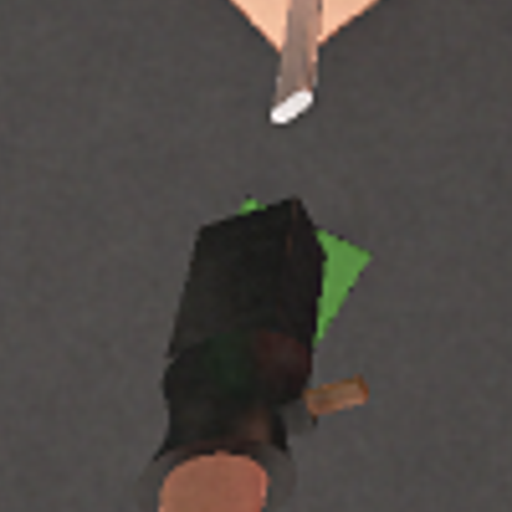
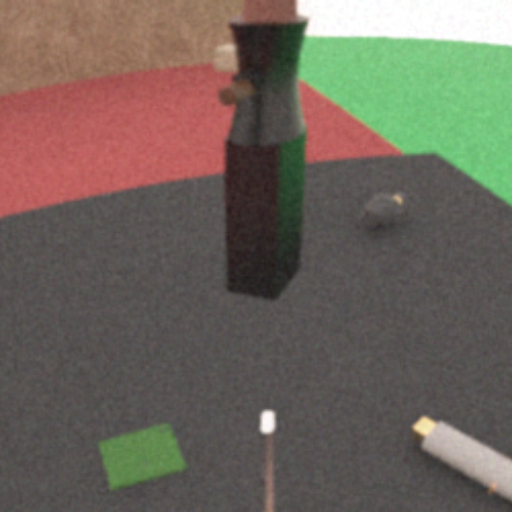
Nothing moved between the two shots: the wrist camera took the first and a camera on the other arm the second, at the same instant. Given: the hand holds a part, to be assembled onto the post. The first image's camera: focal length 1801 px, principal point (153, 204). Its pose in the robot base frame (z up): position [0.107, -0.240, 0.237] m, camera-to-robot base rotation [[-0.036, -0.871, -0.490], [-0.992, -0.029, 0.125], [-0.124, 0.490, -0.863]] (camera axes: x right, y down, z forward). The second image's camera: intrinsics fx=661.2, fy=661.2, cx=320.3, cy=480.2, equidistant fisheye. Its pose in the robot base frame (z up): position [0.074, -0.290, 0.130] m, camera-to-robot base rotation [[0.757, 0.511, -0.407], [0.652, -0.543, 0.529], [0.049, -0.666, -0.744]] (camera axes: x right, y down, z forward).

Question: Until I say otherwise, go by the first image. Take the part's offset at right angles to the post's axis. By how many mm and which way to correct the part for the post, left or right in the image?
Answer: 1 mm right
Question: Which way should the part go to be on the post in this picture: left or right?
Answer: right
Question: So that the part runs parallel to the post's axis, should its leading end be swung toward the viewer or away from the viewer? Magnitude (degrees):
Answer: Away, 1 deg
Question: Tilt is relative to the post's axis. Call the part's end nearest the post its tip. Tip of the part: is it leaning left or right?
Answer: Right.
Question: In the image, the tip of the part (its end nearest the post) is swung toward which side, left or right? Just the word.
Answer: right
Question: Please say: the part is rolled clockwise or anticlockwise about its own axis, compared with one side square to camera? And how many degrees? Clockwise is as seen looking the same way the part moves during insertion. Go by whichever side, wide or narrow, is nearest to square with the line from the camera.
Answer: Anticlockwise, 33 deg
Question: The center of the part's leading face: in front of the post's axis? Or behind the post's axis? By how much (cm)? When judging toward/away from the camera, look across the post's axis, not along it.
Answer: Behind, 0.2 cm
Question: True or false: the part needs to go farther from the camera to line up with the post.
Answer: False
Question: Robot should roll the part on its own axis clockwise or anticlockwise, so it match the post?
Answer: anticlockwise
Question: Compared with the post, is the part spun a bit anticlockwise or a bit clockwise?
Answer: clockwise
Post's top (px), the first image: (291, 107)
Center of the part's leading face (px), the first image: (262, 241)
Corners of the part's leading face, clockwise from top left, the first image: (197, 226), (298, 193), (329, 256), (228, 287)
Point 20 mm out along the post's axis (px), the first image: (281, 190)
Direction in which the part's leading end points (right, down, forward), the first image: [0.15, -0.51, 0.85]
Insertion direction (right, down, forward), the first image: [0.12, -0.49, 0.86]
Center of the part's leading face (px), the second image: (264, 280)
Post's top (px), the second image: (267, 421)
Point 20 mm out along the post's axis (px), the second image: (267, 328)
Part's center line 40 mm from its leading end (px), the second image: (270, 15)
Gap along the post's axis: 2.8 cm
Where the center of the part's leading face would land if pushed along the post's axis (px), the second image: (265, 412)
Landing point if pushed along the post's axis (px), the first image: (279, 121)
